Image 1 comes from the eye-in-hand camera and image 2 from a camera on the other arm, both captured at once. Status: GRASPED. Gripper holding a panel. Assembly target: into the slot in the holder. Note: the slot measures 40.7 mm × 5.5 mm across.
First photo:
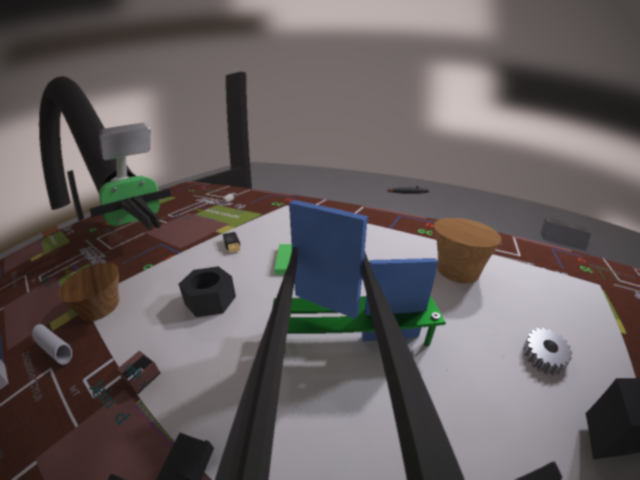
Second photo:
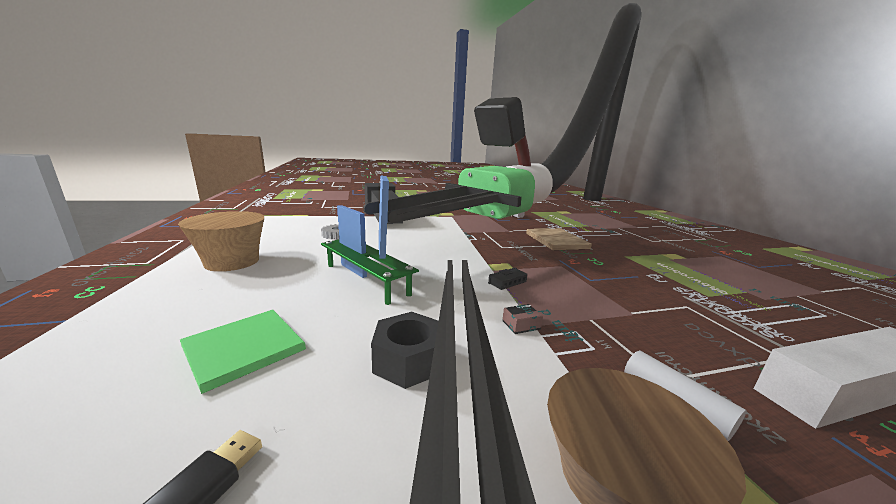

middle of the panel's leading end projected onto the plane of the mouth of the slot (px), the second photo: (381, 260)
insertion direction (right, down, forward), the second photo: [-0.05, 0.94, 0.35]
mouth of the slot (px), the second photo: (380, 261)

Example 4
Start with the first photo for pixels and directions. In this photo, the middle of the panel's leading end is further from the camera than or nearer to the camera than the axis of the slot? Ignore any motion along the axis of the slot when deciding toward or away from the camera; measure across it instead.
nearer
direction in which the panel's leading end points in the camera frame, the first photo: [0.01, 0.87, 0.49]
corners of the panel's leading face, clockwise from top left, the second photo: (378, 243), (383, 243), (385, 258), (379, 258)
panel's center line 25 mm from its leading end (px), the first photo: (325, 269)

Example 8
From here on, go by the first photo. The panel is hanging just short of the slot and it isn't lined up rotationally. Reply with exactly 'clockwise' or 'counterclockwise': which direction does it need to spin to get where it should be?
counterclockwise

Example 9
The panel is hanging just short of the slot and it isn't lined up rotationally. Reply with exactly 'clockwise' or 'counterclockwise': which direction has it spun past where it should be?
clockwise
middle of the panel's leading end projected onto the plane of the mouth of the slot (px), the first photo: (325, 316)
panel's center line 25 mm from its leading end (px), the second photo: (382, 221)
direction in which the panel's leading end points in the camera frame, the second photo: [-0.10, 0.95, 0.30]
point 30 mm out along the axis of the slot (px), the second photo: (379, 227)
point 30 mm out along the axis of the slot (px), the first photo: (324, 271)
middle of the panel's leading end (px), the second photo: (381, 250)

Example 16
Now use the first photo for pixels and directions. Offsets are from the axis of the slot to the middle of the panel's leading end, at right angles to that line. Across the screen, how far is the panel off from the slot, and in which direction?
0.9 mm to the right

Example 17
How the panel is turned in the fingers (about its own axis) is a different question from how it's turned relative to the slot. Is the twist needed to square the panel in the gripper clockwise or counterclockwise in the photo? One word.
counterclockwise
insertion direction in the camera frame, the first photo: [0.01, 0.90, 0.43]
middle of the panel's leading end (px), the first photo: (325, 304)
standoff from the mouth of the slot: 9.0 mm

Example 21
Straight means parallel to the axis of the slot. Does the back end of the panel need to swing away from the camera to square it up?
Yes
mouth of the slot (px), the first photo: (324, 313)

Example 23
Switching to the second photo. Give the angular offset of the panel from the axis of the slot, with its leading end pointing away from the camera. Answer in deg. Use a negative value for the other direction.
-2

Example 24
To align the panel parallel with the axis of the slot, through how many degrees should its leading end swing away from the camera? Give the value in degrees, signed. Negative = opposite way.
2
